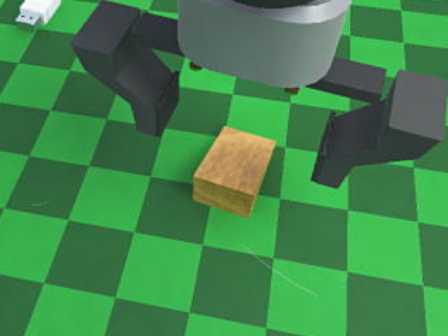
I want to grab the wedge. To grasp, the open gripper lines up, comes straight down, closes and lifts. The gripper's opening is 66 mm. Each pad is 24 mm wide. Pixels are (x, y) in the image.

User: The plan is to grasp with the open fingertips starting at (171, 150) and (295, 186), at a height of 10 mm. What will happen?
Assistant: It's held firmly, and lifts cleanly.
